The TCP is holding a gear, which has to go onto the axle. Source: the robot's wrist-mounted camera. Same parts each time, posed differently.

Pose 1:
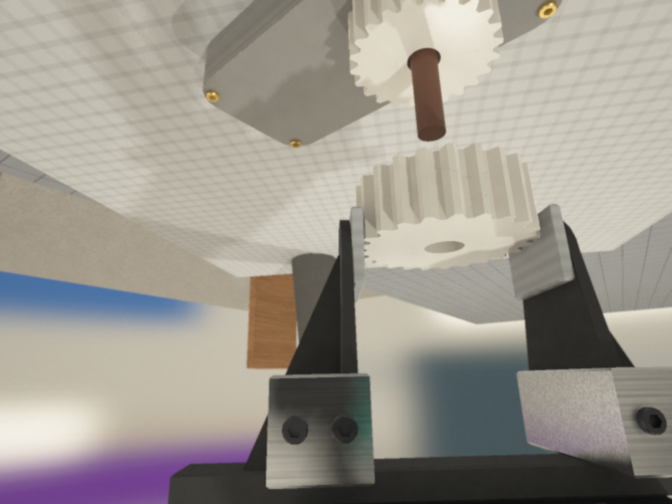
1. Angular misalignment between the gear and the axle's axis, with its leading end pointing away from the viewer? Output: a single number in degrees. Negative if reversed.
0
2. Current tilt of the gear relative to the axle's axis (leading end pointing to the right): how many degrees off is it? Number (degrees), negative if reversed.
0
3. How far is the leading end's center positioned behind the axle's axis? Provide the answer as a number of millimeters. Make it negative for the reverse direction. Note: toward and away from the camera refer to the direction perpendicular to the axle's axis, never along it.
0.0

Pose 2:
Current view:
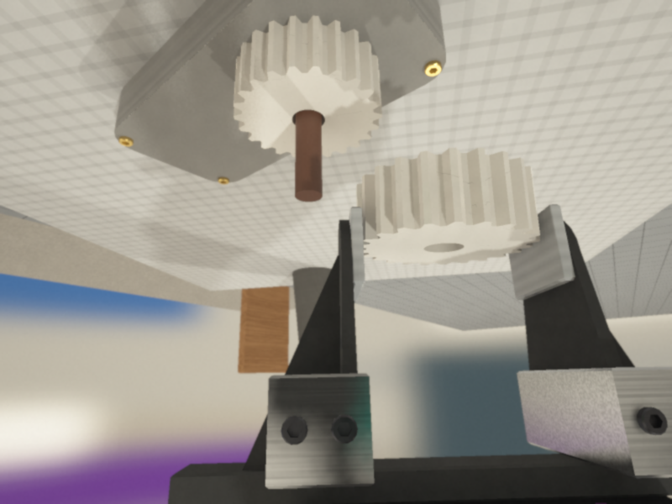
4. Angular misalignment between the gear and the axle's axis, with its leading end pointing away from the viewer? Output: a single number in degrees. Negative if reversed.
-4
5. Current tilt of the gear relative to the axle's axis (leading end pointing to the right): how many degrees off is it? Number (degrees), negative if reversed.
+2
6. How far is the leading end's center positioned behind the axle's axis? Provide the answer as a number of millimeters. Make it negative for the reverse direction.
-3.3

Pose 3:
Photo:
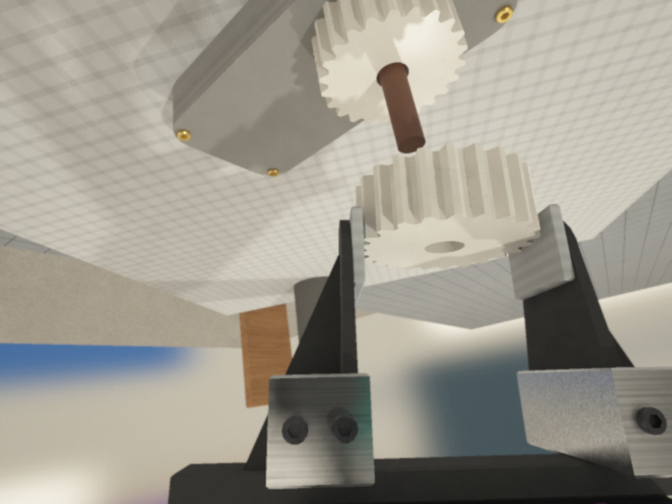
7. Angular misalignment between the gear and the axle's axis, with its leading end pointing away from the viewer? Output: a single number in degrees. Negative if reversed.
-1
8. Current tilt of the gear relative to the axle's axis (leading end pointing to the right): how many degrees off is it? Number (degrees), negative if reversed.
+9
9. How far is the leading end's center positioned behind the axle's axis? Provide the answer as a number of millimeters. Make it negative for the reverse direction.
+1.5

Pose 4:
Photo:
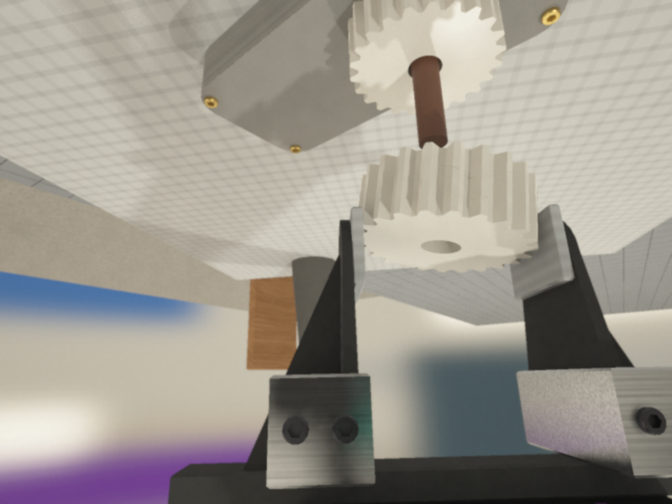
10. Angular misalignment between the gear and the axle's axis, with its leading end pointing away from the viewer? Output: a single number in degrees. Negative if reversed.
+3
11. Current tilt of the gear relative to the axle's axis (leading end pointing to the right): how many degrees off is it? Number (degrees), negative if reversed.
+9
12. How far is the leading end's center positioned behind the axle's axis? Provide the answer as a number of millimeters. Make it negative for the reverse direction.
+1.3
